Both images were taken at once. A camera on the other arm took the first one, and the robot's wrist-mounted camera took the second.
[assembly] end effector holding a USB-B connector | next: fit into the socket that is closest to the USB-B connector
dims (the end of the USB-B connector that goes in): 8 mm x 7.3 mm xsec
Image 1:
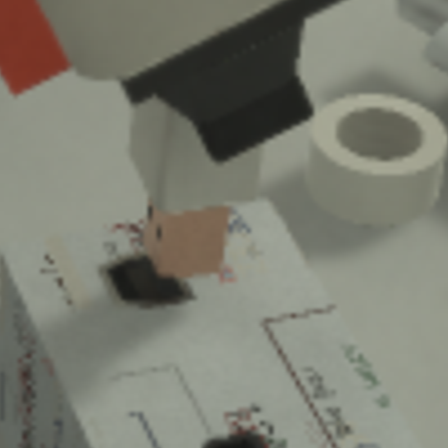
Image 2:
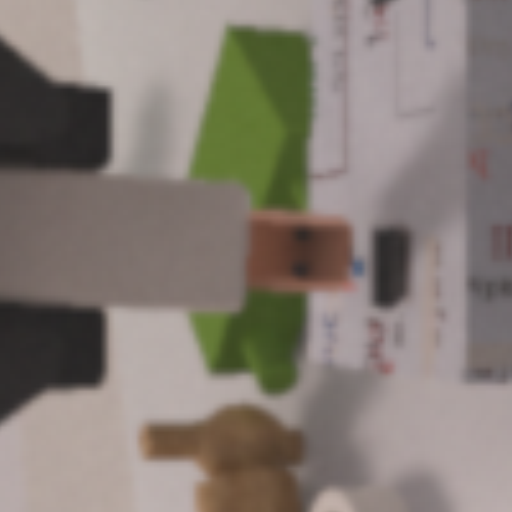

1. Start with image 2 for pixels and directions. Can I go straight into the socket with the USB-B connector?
No. Twist the USB-B connector 2 degrees counterclockwise, as seen from its back end. Move the USB-B connector 1 mm down in the image and 4 mm toward the camera. Then push it straight in.
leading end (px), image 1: [180, 256]
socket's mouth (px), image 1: [144, 280]
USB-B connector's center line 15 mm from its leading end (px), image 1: [193, 155]
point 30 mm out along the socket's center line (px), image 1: [159, 71]
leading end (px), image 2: [338, 254]
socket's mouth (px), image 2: [389, 267]
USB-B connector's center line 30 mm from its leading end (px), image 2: [49, 237]
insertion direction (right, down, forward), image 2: [0.94, 0.04, 0.33]
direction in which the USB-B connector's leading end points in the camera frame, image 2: [0.95, 0.07, 0.30]
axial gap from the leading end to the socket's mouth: 4 mm
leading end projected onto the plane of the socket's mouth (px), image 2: [372, 255]
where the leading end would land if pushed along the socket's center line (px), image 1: [177, 281]
